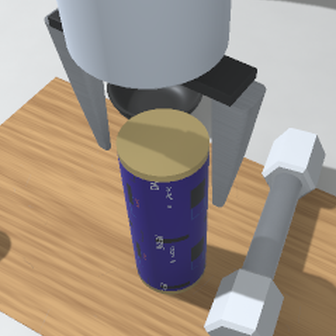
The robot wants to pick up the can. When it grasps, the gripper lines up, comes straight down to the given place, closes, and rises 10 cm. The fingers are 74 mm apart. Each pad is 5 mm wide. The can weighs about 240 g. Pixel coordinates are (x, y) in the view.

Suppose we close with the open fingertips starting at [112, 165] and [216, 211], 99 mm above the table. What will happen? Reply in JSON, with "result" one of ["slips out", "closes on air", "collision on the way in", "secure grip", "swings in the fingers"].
{"result": "secure grip"}
